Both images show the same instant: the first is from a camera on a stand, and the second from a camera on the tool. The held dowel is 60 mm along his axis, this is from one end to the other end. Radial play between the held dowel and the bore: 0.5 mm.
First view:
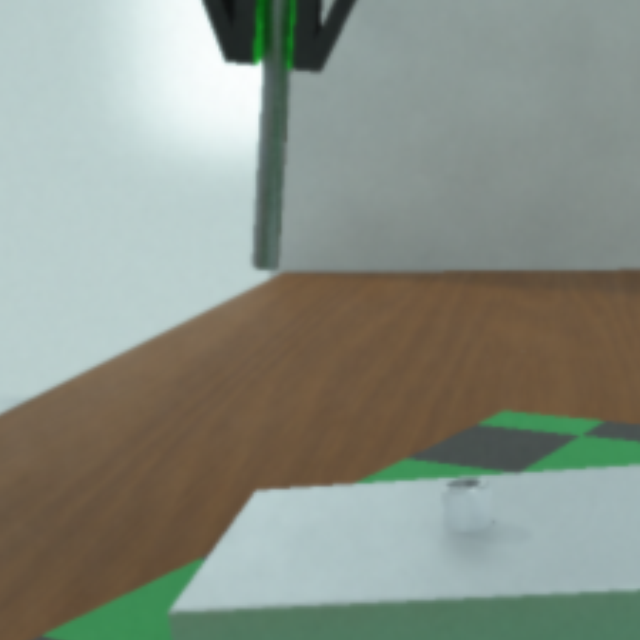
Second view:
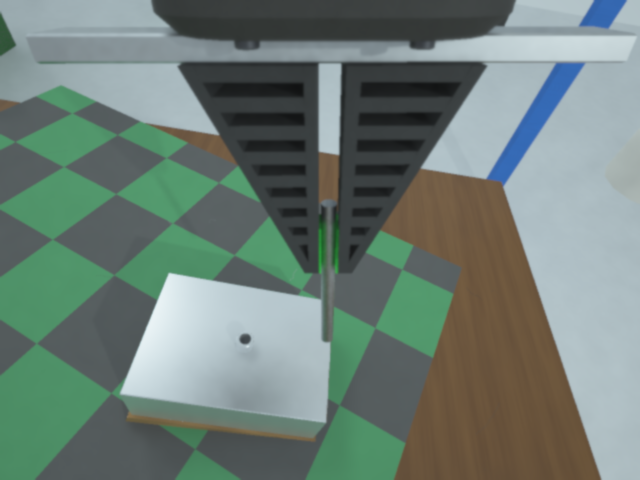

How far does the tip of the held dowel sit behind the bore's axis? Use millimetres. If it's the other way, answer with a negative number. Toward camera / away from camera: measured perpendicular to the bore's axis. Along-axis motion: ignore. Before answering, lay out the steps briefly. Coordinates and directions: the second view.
The second view: leading end at (326, 337), bore at (245, 338)
The first view: leading end at (265, 265), bore at (464, 483)
Let g be the gap along the axis, d the offset away from the second view's camera, and s the offset to the right in the second view
s ≈ 33.7 mm
In the second view it looks 3.3 mm out along the axis: 0.41 g + 0.89 d - 0.19 s = 3.3
In the first view it looks 41.5 mm out along the axis: 0.96 g - 0.26 d + 0.06 s = 41.5
Solving: g = 39.2 mm, d = -7.1 mm
Answer: -7.1
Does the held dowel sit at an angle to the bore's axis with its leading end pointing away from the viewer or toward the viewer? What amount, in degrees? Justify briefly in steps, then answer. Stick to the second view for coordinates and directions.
Leading end at (326, 337)
50 mm back along its center line: (328, 231)
If it were straight, that would be at (365, 264)
The difference has a component of 27.0 px away from the viewer
At about 2.46 px/mm, that's 27.0 / 2.46 = 11.0 mm
Its back end leans asin(11.0 / 50) = 13° that way, so its leading end points toward the viewer
Answer: toward, 13°
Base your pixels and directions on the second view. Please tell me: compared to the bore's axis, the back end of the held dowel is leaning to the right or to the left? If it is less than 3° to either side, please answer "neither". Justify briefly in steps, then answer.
Leading end at (326, 337)
50 mm back along its center line: (328, 231)
If it were straight, that would be at (365, 264)
The difference has a component of 42.0 px to the left
At about 3.27 px/mm, that's 42.0 / 3.27 = 12.8 mm
Its back end leans asin(12.8 / 50) = 15° that way, so its leading end points to the right
Answer: left
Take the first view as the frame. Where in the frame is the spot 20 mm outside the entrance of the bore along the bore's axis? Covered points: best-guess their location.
(453, 368)
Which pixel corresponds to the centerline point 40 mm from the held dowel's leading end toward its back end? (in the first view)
(278, 36)
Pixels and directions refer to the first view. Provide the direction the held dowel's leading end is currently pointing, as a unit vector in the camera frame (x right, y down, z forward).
[-0.07, 0.89, 0.46]
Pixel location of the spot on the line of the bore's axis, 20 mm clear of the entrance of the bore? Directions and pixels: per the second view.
(247, 319)
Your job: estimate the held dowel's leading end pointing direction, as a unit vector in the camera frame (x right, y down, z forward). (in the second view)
[0.00, 0.82, 0.57]
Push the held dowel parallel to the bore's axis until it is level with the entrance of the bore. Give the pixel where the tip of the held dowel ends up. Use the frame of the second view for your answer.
(308, 373)
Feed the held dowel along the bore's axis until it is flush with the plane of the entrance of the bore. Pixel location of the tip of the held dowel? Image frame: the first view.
(290, 477)
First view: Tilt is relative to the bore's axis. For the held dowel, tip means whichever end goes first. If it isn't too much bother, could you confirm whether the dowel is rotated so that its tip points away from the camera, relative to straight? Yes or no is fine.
Yes
